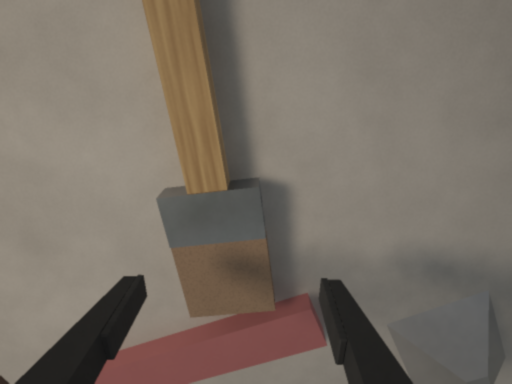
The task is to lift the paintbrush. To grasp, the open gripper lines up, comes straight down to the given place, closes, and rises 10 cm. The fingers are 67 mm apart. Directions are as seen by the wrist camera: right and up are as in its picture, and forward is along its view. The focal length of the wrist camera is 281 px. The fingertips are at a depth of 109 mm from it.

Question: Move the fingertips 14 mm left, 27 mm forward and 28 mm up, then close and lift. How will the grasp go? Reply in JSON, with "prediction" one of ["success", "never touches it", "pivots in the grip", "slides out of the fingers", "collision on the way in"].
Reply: {"prediction": "success"}
